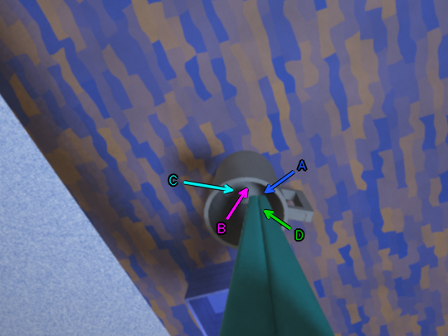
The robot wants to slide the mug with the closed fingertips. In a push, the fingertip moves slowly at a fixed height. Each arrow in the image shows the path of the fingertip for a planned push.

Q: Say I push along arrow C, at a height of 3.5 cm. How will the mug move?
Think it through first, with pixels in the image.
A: The push goes from (184, 182) to (231, 190).
In the image, it goes mostly right.
The center of mass is at (251, 192).
The push's line passes through the center of mass.
Pushing right, through the center of mass, slides it with almost no turn.
Answer: It slides along with almost no turn.
